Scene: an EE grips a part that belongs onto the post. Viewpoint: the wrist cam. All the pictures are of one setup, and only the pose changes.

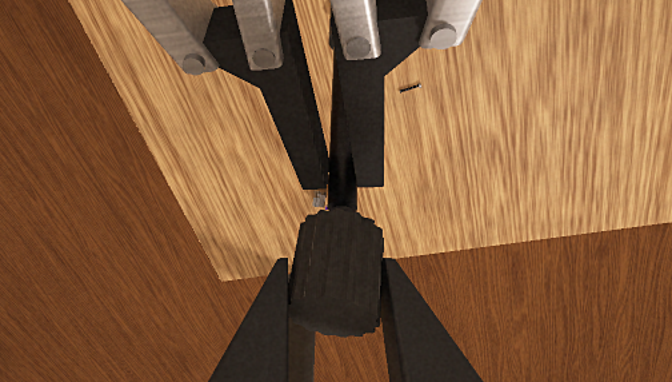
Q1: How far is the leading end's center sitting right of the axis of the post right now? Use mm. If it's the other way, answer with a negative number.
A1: -0.1
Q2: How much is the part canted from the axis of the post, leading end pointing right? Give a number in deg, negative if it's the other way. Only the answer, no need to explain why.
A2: 5
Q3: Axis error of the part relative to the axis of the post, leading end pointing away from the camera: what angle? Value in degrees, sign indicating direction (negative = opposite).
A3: 9
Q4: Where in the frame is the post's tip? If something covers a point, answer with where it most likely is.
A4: (342, 211)
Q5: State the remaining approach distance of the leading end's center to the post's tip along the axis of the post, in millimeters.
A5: 6.8 mm

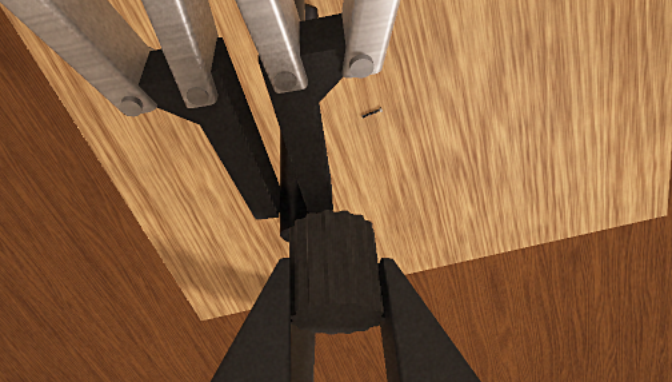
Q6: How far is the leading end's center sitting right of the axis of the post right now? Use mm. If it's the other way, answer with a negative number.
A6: 10.1
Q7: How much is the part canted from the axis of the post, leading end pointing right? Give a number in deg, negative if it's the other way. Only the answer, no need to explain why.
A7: 0
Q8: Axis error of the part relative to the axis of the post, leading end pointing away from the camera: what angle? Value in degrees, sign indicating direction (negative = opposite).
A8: 1
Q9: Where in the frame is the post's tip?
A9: (294, 238)
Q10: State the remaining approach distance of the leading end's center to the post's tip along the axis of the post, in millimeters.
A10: 1.5 mm

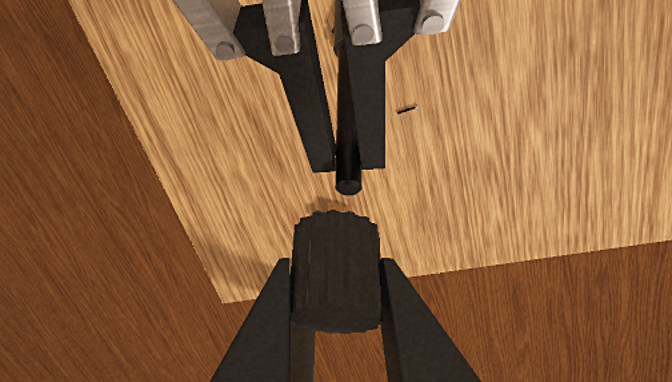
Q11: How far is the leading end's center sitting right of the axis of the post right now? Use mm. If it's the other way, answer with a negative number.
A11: -3.4
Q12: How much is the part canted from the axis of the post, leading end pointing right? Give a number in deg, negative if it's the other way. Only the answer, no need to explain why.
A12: 0
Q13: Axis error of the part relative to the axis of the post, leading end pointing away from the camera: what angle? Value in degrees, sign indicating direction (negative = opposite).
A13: 0
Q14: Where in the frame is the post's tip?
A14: (348, 190)
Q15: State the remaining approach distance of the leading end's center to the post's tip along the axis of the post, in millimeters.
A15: 20.0 mm

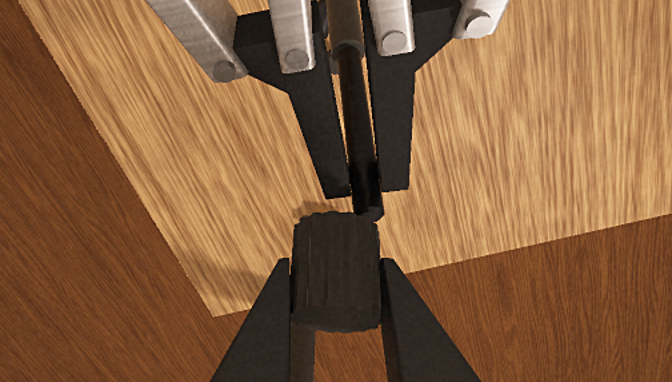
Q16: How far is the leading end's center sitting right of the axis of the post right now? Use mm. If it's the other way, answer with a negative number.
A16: -9.3
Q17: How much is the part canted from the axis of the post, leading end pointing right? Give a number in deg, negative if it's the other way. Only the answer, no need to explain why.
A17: 5
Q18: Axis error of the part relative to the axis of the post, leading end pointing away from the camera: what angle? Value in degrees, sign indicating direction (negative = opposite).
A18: -1
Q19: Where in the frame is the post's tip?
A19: (369, 217)
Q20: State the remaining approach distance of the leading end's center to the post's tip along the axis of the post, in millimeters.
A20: 3.8 mm

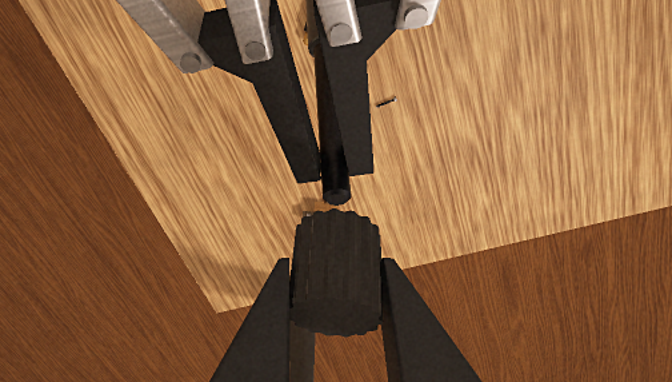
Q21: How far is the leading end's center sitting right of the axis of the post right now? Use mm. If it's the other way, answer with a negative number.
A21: -0.7
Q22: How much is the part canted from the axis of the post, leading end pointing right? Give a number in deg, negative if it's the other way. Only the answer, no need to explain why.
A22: 6
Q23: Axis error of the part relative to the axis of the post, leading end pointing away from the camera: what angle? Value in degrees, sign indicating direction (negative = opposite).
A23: 6
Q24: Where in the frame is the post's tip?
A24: (337, 199)
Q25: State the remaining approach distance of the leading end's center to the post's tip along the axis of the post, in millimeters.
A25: 12.5 mm

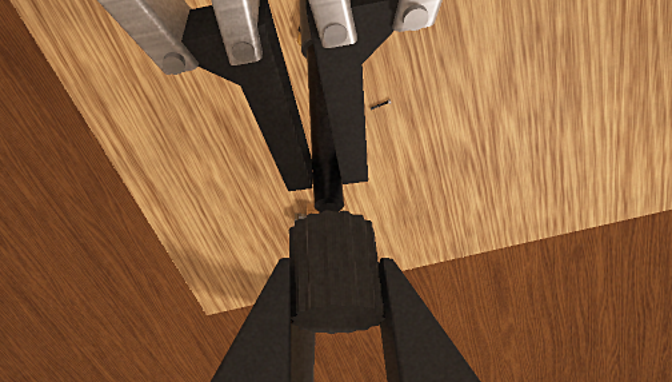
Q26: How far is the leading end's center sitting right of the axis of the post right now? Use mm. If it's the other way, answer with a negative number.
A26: 0.0
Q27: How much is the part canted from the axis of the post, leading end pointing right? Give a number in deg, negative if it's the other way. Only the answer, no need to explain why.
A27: 0
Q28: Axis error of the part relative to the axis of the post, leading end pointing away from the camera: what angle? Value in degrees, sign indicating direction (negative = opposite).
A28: 0
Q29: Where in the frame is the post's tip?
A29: (329, 208)
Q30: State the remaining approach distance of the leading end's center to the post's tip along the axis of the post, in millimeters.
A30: 7.0 mm

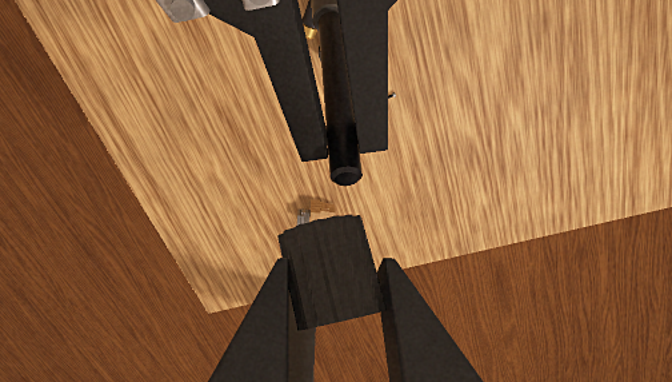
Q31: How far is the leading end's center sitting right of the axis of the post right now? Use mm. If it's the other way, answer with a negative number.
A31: -8.0
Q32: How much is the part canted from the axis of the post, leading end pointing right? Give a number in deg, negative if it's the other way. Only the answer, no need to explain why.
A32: -10
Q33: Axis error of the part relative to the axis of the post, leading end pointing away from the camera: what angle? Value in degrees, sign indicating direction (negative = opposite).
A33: -18
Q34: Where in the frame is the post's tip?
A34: (346, 179)
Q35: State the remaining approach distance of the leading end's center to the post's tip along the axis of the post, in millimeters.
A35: 9.6 mm

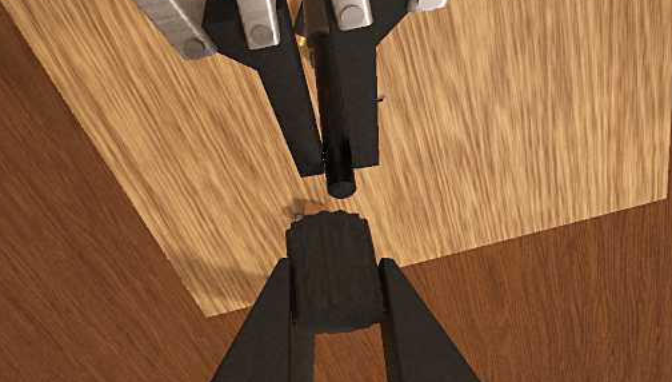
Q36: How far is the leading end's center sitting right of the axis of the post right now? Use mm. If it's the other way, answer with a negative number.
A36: -5.3
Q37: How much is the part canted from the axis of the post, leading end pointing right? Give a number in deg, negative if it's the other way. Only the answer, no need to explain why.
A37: -2
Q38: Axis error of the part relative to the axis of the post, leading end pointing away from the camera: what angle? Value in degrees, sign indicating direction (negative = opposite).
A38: 0
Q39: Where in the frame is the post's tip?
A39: (342, 193)
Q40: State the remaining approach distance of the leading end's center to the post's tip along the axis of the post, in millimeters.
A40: 11.9 mm
